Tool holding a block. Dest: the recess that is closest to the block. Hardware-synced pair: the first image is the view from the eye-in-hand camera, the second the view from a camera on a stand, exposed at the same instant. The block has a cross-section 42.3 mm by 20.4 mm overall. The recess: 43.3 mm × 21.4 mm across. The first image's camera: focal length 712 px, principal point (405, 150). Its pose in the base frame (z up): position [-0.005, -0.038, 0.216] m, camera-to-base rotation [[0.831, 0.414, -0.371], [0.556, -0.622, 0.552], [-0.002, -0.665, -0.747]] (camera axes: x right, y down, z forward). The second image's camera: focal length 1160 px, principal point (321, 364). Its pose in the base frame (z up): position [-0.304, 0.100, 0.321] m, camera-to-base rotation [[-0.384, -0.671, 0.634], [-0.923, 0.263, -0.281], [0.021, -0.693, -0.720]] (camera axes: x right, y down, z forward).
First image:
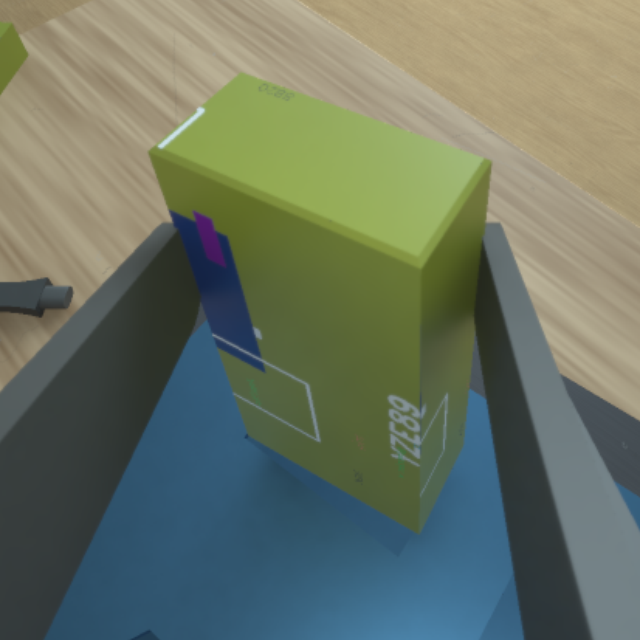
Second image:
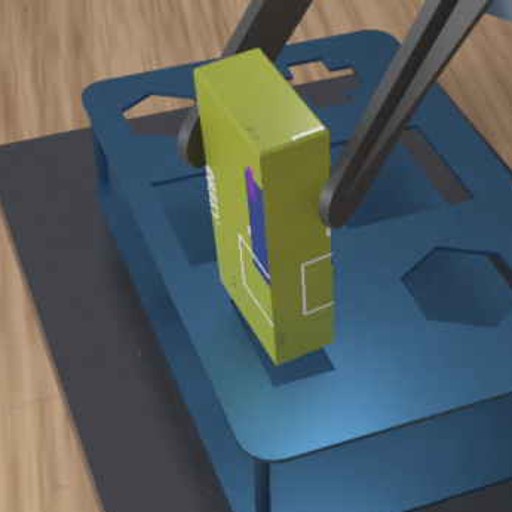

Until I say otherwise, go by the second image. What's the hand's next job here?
Swing the block's top 2.6° right and 4.6° away from the camera, pivoting on its leading end. Turn it 5.9° clockwise, as seen from its top. Shift the block 1.6 mm right and 1.9 mm toward the camera. Then push it straight in.
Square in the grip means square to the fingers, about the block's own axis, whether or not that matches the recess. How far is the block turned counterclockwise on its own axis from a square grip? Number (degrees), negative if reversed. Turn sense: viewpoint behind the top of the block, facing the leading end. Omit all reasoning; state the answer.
-28.7
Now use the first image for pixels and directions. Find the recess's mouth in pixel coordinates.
(347, 452)
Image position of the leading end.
(355, 442)
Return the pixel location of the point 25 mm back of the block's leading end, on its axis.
(347, 383)
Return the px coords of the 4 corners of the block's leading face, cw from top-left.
(303, 367), (458, 448), (417, 530), (254, 435)
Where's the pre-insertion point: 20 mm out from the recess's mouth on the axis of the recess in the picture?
(340, 418)
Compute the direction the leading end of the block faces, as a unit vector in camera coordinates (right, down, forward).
[0.01, 0.73, 0.68]
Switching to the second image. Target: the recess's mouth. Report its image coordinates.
(281, 334)
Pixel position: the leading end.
(275, 312)
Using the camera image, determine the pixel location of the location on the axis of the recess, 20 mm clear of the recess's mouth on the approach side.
(280, 289)
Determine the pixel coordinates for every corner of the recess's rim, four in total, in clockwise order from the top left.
(229, 300), (288, 285), (335, 369), (273, 387)
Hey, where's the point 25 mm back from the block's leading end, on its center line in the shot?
(271, 258)
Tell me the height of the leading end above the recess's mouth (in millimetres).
8.2
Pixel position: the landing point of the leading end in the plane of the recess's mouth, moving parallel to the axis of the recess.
(276, 330)
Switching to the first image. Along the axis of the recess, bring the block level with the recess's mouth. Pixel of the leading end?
(357, 455)
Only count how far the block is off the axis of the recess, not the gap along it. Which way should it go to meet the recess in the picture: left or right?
Left
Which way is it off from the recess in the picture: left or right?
Right
